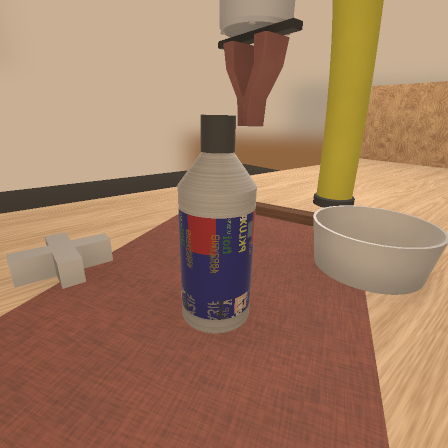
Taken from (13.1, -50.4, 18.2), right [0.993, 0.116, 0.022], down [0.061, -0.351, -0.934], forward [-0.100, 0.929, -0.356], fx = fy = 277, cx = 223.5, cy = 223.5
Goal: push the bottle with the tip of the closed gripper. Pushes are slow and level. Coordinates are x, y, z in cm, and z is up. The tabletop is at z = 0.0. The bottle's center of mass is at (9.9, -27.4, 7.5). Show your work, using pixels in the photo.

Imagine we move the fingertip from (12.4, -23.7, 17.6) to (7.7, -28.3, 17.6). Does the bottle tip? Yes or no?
Center of mass: (216, 242)
Path: (250, 126) to (188, 125)
The push is 17.6 cm up, and the edge of the base is 3.3 cm past the center of mass.
Tipping takes table friction over about 0.2, and most tables have more.
Answer: Yes
